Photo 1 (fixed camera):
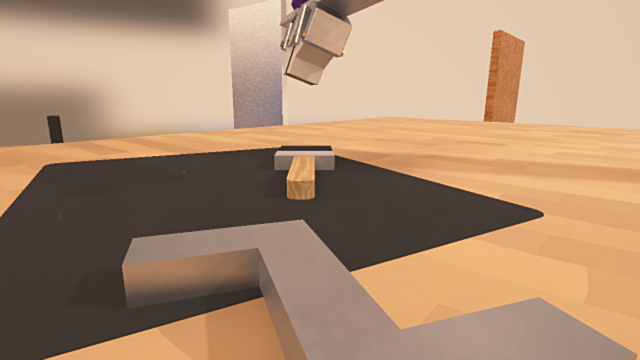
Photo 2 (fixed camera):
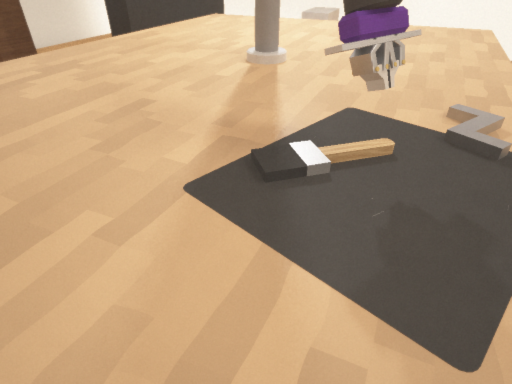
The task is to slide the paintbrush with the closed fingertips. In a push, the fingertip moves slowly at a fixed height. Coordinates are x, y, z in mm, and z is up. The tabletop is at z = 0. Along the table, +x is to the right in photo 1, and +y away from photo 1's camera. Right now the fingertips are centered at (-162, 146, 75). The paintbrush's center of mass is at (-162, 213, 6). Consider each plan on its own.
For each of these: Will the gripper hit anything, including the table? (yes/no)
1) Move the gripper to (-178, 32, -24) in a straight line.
yes
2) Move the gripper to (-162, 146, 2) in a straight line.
yes
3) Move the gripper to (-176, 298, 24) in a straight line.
no
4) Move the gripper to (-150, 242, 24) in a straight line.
no
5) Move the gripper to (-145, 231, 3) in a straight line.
yes
